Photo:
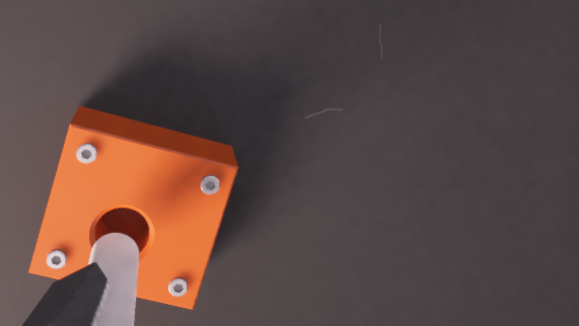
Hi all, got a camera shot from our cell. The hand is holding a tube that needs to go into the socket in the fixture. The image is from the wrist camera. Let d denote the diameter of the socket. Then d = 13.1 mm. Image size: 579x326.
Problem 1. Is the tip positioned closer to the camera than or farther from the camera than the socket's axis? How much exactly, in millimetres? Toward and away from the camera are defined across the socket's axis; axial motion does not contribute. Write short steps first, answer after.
Tip at (115, 255), socket at (121, 235)
Gap along the axis ≈ 9.1 mm
Pushed straight in, it lands at (117, 237)
Its miss has a component of 2.8 px farther from the camera
Scale that way ≈ 3.96 px/mm
Offset = 2.8 / 3.96 = 0.7 mm
Answer: farther, 0.7 mm

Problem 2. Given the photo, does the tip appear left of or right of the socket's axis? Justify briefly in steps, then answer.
Tip at (115, 255), socket at (121, 235)
Gap along the axis ≈ 9.1 mm
Pushed straight in, it lands at (117, 237)
Its miss has a component of 3.8 px left
Scale that way ≈ 4.23 px/mm
Offset = 3.8 / 4.23 = 0.9 mm
Answer: left

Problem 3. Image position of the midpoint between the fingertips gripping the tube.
(103, 317)

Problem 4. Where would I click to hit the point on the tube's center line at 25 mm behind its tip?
(106, 315)

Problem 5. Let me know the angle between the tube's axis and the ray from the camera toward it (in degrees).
26°

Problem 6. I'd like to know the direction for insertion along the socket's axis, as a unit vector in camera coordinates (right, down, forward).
[-0.11, -0.17, 0.98]

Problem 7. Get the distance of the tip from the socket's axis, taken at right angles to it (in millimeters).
1.1 mm

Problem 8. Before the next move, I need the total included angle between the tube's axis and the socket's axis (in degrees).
0°
